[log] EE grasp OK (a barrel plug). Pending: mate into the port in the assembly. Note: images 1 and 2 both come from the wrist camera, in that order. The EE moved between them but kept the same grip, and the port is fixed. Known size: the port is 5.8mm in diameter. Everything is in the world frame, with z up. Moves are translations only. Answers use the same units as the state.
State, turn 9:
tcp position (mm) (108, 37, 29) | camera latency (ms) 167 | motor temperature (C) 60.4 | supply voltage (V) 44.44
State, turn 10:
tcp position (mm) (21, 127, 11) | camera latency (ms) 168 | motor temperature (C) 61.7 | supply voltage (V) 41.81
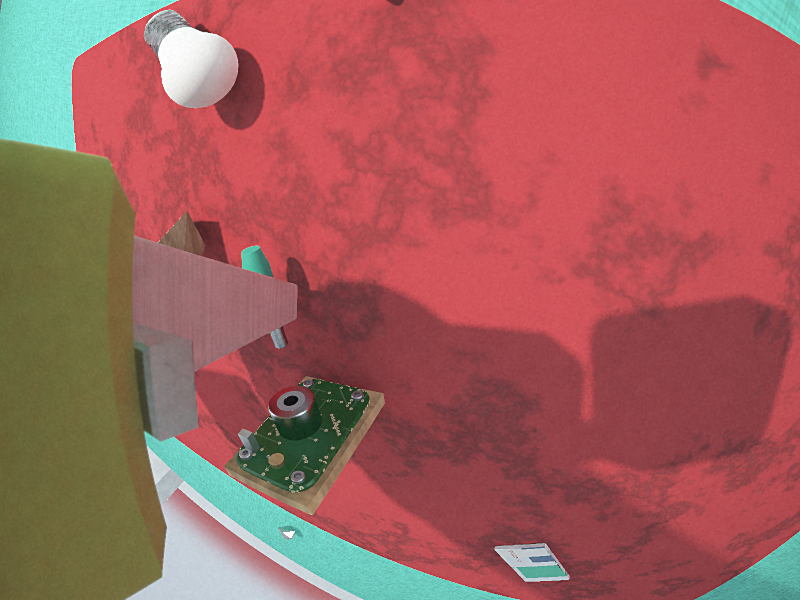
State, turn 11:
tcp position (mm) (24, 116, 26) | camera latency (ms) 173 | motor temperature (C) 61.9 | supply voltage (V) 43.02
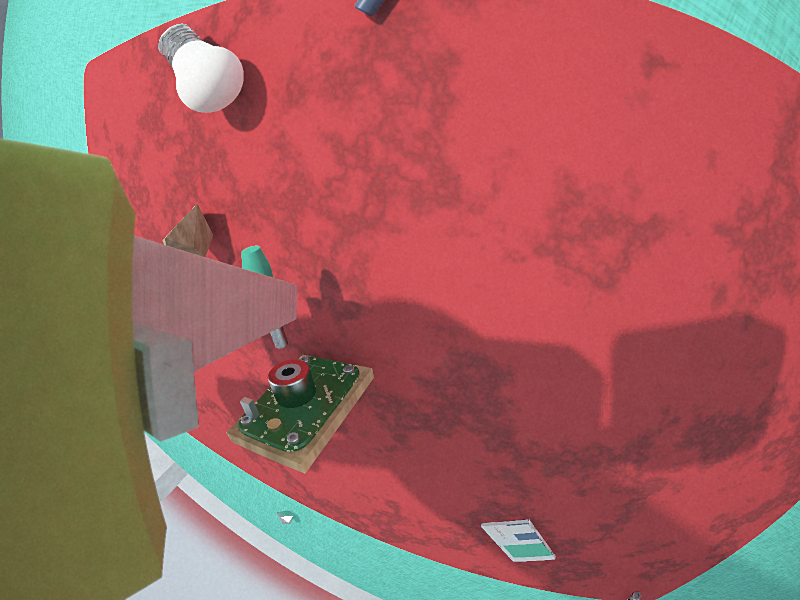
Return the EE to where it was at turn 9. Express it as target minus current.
(84, -79, 3)
